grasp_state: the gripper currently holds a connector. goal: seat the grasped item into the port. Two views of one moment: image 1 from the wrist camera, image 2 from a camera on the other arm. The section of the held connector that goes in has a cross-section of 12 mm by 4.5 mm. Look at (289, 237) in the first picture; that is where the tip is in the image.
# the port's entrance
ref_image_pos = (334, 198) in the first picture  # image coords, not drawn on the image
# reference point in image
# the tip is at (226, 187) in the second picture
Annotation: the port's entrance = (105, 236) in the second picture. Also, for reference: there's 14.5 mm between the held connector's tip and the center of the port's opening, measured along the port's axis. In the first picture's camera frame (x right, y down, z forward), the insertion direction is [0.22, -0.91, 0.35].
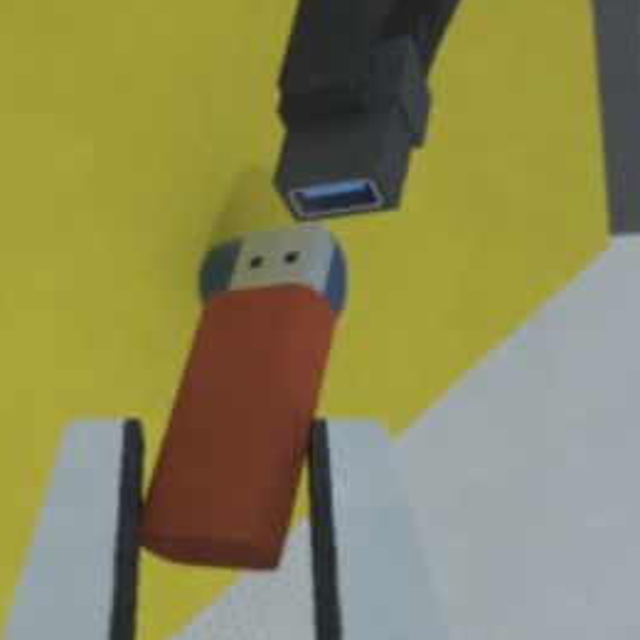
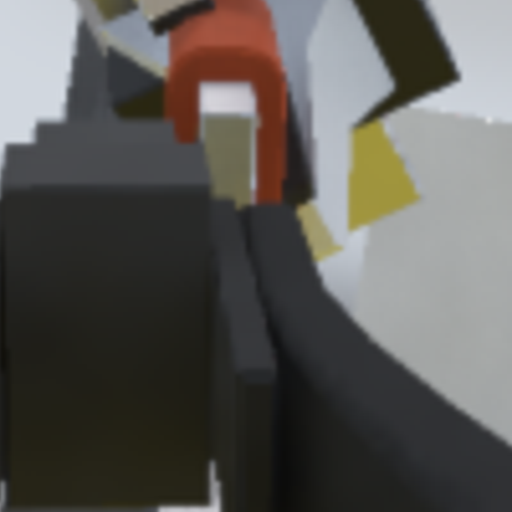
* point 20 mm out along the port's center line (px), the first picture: (310, 310)

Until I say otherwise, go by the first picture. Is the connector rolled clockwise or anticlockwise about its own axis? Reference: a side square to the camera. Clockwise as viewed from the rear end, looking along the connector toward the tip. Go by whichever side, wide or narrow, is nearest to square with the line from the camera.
anticlockwise
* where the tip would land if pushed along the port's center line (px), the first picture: (309, 154)

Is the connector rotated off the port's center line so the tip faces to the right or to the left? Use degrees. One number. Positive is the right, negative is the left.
1

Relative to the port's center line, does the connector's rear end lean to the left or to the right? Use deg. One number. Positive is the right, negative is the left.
-1

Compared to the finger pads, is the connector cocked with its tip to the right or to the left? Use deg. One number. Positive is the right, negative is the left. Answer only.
14
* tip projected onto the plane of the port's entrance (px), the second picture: (238, 240)

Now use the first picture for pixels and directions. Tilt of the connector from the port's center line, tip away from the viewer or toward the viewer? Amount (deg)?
2° away

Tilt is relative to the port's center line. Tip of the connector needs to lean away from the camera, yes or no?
No
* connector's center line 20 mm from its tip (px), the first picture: (256, 360)
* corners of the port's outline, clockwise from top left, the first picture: (290, 192), (369, 180), (380, 203), (303, 214)

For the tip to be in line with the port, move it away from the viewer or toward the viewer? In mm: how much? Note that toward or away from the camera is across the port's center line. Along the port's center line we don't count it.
8.0 mm away

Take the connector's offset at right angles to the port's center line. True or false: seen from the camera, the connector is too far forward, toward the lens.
True
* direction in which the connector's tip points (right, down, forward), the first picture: [0.24, -0.89, 0.39]
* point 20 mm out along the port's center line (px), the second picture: (104, 166)

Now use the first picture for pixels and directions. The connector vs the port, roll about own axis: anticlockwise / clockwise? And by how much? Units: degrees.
2° anticlockwise
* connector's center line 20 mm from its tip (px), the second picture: (222, 128)

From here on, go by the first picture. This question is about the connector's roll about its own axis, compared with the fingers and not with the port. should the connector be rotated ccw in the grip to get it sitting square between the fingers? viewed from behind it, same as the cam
no

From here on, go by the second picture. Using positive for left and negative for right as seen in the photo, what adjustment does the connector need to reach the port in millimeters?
+9.4 mm

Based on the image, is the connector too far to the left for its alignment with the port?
No
